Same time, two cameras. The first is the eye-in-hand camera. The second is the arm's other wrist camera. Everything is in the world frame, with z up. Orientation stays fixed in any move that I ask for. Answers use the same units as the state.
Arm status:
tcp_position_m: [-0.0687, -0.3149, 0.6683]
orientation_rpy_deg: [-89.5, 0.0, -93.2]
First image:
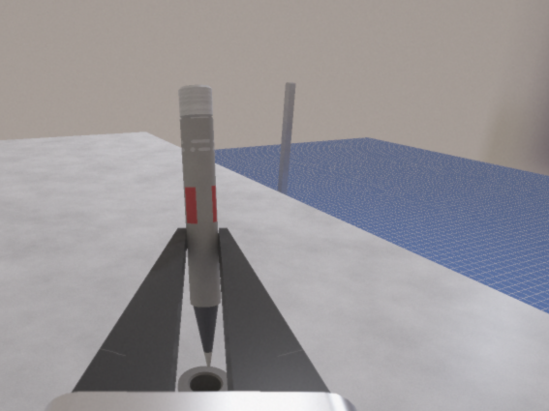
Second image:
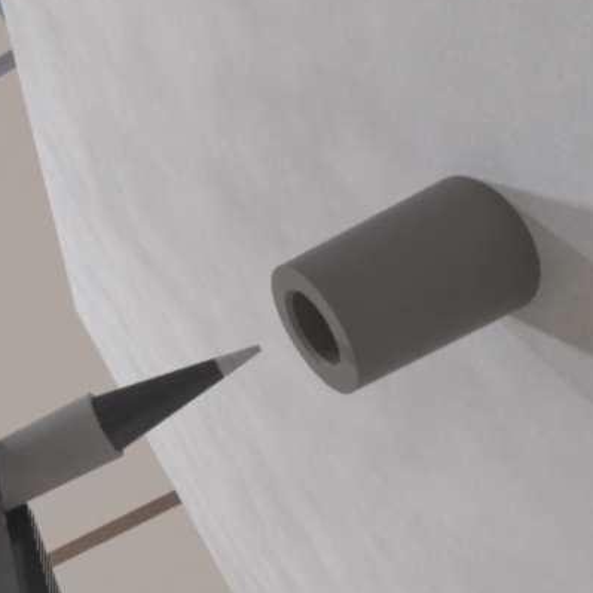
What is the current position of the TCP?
[-0.0687, -0.3149, 0.6683]
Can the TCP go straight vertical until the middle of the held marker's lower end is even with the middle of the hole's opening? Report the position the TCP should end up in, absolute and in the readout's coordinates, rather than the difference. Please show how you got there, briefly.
Now at [-0.0687, -0.3149, 0.6683]
Move by [0.0000, 0.0000, -0.0092]
x: -0.0687 + 0.0000 = -0.0687
y: -0.3149 + 0.0000 = -0.3149
z: 0.6683 - 0.0092 = 0.6591
=> [-0.0687, -0.3149, 0.6591]
